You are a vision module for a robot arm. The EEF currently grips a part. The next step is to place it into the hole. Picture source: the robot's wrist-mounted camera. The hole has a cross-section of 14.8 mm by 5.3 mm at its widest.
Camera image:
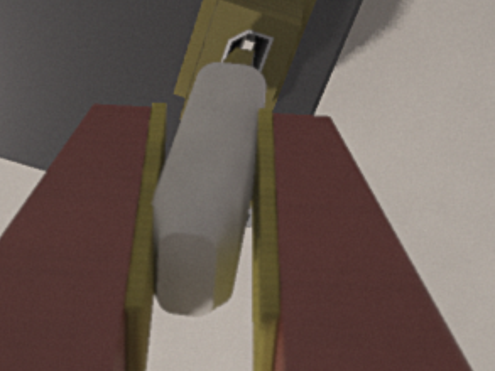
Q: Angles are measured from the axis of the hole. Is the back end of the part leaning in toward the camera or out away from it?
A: toward
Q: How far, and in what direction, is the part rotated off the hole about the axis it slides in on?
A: 14 degrees counterclockwise
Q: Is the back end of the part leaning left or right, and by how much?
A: Left, 2°
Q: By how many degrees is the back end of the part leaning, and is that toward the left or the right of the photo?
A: 2°, toward the left.
